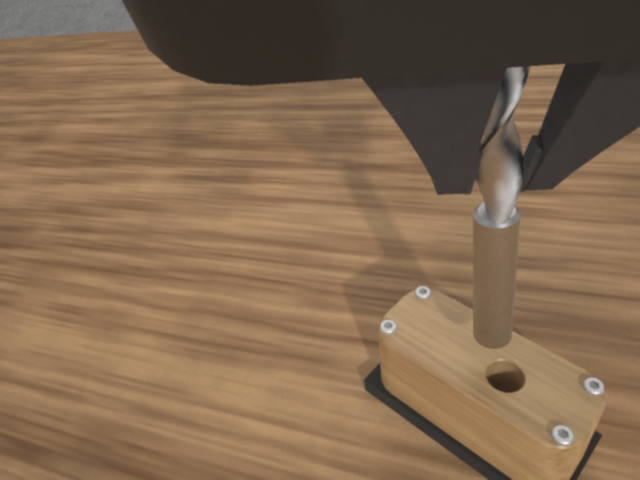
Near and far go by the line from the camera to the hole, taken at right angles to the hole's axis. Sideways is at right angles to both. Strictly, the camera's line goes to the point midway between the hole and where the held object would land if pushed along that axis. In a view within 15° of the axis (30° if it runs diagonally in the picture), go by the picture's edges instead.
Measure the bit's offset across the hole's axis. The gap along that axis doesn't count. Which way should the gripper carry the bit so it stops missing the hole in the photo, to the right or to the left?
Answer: It should carry it to the right.
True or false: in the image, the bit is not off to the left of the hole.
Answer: False
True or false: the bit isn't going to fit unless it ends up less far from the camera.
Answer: True
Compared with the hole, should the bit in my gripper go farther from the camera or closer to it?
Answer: It should go closer to the camera.
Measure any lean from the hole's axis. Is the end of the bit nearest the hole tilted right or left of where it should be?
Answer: right
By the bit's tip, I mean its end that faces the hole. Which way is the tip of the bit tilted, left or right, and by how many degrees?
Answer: Right, 5 degrees
